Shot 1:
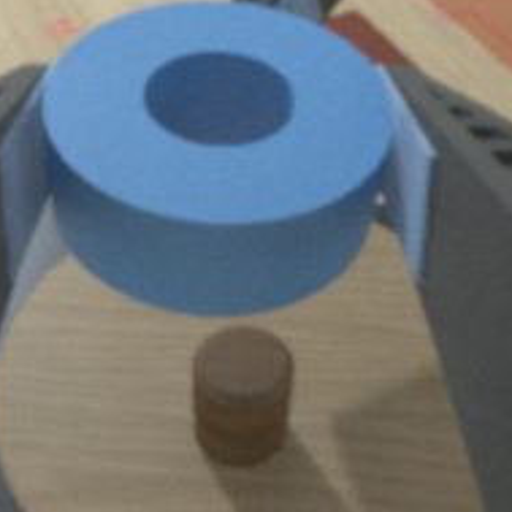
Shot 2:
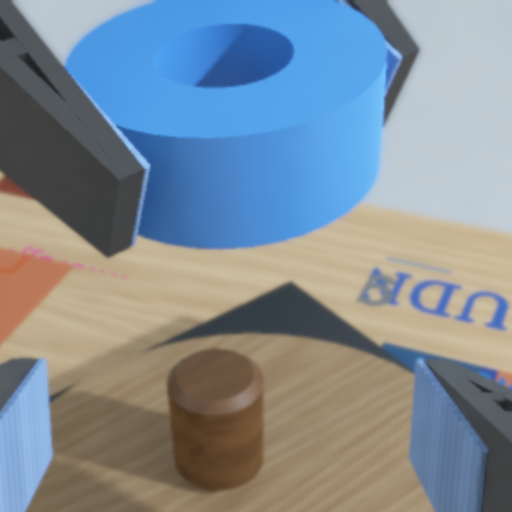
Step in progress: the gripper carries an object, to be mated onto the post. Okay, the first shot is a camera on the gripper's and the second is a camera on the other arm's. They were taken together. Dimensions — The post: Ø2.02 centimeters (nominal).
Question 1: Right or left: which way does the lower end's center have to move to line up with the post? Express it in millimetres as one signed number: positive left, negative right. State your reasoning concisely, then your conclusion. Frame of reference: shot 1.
Lower end at (212, 191), post at (243, 360)
Gap along the axis ≈ 46.0 mm
Pushed straight on, it lands at (212, 359)
Its miss has a component of 30.9 px left
Scale that way ≈ 5.16 px/mm
Offset = 30.9 / 5.16 = 6.0 mm
So: -6.0
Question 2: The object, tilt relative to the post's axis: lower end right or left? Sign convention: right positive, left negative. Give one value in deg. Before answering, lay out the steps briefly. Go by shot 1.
Lower end at (212, 191)
10 mm back along its center line: (216, 143)
If it were straight, that would be at (212, 144)
The difference has a component of 3.3 px right
At about 6.59 px/mm, that's 3.3 / 6.59 = 0.5 mm
Its top leans asin(0.5 / 10) = 3° that way, so its lower end points left
So: -3
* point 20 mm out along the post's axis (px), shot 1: (246, 295)
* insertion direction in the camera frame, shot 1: [0.00, 0.76, 0.65]
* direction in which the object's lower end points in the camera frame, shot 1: [-0.05, 0.76, 0.64]
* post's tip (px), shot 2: (214, 373)
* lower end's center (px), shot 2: (231, 161)
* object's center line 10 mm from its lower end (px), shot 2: (227, 108)
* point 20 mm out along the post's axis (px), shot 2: (210, 295)
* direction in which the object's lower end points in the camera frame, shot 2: [0.07, 0.69, 0.72]
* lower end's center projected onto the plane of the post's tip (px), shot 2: (237, 361)
